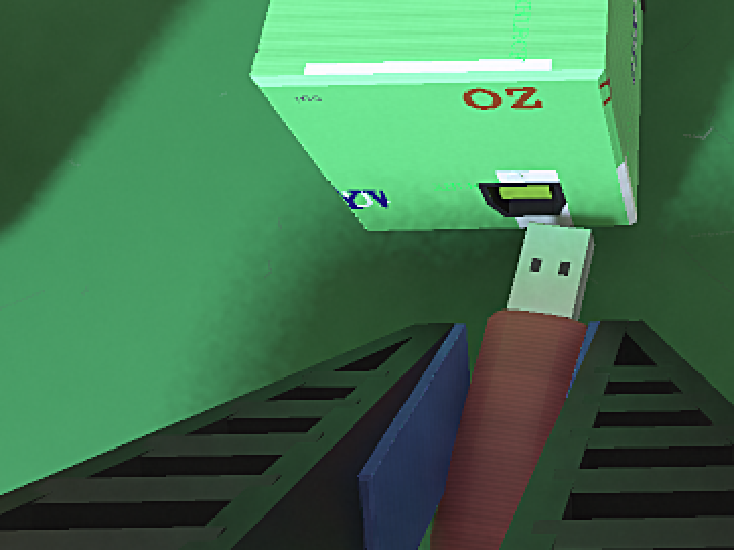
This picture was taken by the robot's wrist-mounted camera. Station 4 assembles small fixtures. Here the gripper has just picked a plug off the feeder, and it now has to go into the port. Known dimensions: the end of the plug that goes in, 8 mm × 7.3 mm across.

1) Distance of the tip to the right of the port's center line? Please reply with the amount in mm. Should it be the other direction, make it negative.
5
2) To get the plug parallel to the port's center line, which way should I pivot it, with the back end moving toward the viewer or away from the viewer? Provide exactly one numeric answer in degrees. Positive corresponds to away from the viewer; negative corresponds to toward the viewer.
-3
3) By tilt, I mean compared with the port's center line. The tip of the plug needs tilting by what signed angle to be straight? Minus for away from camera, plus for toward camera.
-3°
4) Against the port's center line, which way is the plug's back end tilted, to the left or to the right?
left
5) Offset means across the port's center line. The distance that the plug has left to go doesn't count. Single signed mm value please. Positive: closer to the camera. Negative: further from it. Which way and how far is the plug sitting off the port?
-2
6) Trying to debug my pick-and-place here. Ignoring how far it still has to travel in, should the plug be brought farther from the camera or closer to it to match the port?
Closer
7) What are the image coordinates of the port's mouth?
(525, 199)
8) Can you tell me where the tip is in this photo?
(564, 236)
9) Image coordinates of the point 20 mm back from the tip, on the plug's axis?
(528, 388)
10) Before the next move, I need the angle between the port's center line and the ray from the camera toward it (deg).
64
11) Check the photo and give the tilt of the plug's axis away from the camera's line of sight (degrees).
68
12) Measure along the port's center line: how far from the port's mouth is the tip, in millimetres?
4 mm
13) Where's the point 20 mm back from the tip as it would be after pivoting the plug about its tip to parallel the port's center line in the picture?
(553, 389)
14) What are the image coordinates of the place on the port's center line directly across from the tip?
(522, 226)
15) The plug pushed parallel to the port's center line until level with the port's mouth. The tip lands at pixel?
(566, 210)
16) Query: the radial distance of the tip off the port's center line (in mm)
6
